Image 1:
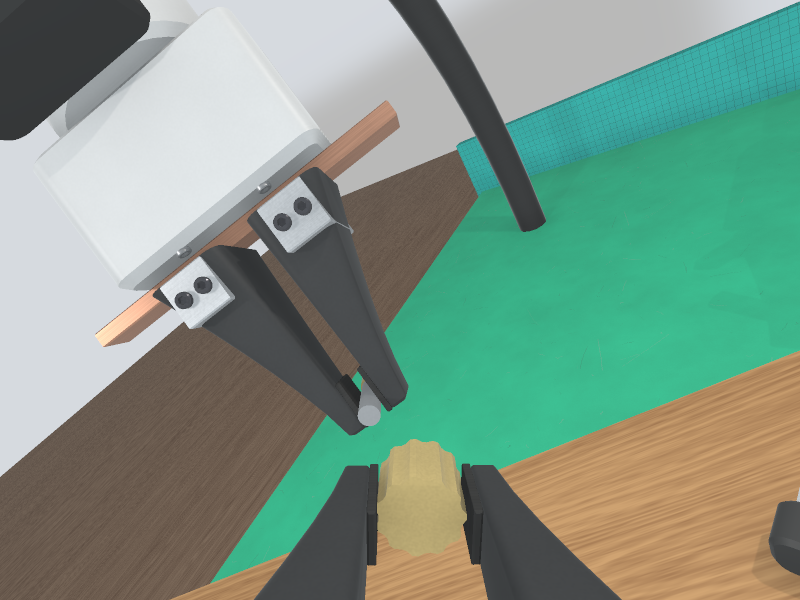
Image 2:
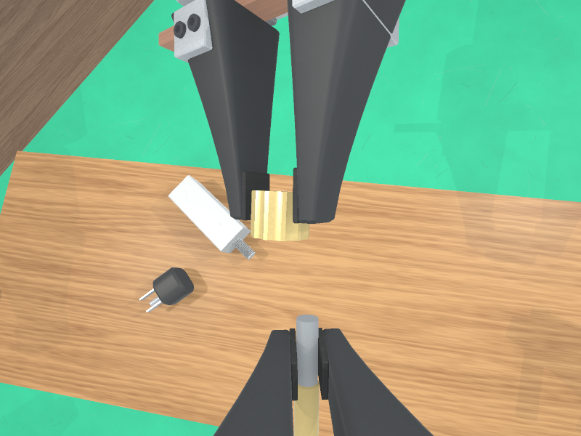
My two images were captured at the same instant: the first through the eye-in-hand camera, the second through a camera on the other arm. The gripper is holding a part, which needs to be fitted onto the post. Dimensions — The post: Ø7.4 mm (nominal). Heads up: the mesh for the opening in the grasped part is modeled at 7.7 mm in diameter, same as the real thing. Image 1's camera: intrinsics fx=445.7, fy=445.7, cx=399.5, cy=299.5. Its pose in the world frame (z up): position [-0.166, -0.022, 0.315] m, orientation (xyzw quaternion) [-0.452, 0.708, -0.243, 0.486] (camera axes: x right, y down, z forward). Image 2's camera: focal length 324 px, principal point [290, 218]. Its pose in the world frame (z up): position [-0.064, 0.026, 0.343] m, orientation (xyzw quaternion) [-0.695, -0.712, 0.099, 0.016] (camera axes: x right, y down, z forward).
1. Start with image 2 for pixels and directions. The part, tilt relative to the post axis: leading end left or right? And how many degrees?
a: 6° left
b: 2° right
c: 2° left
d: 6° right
c

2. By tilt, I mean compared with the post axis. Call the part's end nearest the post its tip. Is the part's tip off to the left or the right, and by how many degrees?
The left, 2°

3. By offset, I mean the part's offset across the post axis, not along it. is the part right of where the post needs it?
no

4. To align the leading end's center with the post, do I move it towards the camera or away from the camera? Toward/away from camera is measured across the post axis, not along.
towards

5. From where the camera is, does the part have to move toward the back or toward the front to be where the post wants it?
front
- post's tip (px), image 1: [369, 415]
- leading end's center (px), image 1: [419, 474]
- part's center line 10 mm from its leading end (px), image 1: [420, 499]
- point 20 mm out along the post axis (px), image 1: [365, 450]
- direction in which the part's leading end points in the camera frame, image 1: [0.03, -0.22, 0.97]
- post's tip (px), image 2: [307, 318]
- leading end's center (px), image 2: [279, 236]
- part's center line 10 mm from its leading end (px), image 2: [280, 209]
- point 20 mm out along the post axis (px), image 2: [308, 259]
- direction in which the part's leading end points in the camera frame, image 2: [-0.04, 1.00, 0.09]
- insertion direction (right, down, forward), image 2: [-0.01, 1.00, 0.05]
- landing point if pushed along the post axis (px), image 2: [279, 306]
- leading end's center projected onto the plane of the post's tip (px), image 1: [414, 426]
